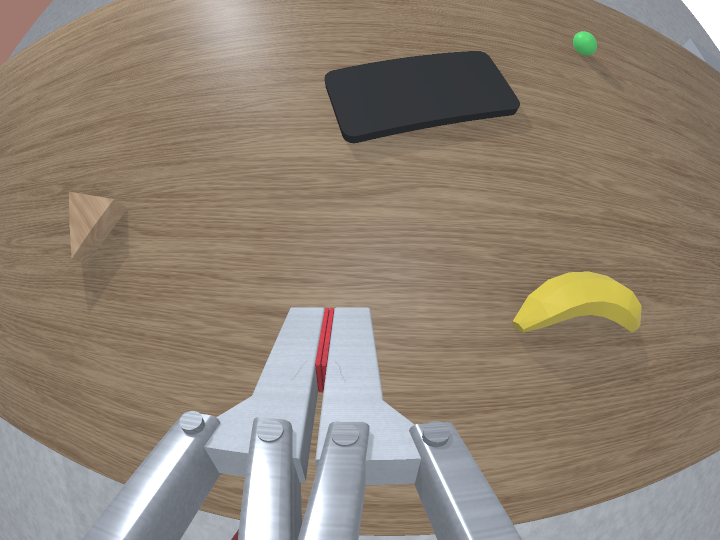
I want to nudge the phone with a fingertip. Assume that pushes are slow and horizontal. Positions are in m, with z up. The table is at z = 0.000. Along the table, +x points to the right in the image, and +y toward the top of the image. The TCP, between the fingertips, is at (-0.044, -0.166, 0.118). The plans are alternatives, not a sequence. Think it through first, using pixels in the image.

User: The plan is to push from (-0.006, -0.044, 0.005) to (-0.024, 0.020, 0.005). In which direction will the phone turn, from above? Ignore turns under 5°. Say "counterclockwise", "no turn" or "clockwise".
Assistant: Center of mass: (424, 88)
Path: (403, 158) to (376, 93)
Looking along the push, its line passes 0.041 m left of the center of mass.
Pushing on the left turns it clockwise.
Answer: clockwise

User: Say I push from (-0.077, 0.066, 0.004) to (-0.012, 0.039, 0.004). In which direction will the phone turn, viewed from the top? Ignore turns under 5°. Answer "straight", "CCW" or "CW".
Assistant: Center of mass: (424, 88)
Path: (315, 60) to (389, 78)
Looking along the push, its line passes 0.001 m right of the center of mass.
The fingertip meets that side 51° from head-on, so it slides along it, and the force ends up right of the center of mass.
That turns it counterclockwise.
Answer: CCW

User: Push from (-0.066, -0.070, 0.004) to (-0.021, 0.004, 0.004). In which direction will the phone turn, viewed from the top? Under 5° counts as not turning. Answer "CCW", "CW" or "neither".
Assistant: Center of mass: (424, 88)
Path: (318, 192) to (380, 108)
Looking along the push, its line passes 0.020 m left of the center of mass.
Pushing on the left turns it clockwise.
Answer: CW

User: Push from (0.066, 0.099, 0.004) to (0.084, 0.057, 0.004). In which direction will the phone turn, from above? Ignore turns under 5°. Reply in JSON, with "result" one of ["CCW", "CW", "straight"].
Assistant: Center of mass: (424, 88)
Path: (466, 43) to (492, 74)
Looking along the push, its line passes 0.073 m left of the center of mass.
Pushing on the left turns it clockwise.
Answer: {"result": "CW"}

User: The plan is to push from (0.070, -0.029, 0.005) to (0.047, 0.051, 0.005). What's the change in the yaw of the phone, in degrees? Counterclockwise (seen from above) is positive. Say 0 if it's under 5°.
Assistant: Center of mass: (424, 88)
Path: (498, 148) to (456, 73)
Looking along the push, its line passes 0.036 m right of the center of mass.
Pushing on the right turns it counterclockwise.
Answer: 32

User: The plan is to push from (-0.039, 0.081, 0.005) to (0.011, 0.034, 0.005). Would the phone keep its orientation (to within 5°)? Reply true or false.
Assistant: Center of mass: (424, 88)
Path: (357, 48) to (418, 83)
Looking along the push, its line passes 0.001 m left of the center of mass.
That leaves almost no lever to turn it.
Answer: true
